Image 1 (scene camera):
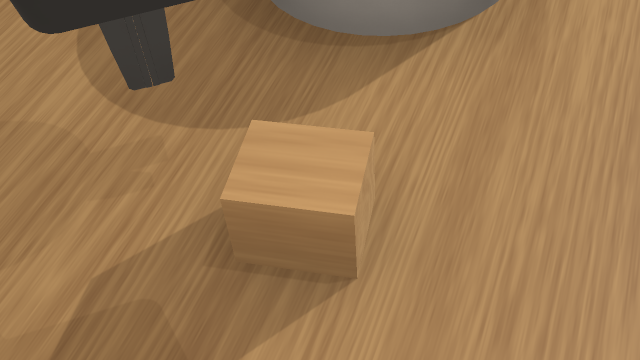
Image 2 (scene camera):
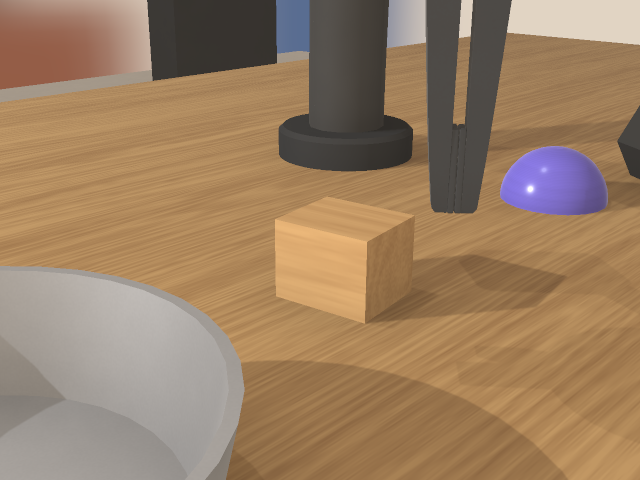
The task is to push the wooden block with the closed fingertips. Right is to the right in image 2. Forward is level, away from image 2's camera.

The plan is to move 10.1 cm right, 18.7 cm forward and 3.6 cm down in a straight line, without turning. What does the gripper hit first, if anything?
The dome
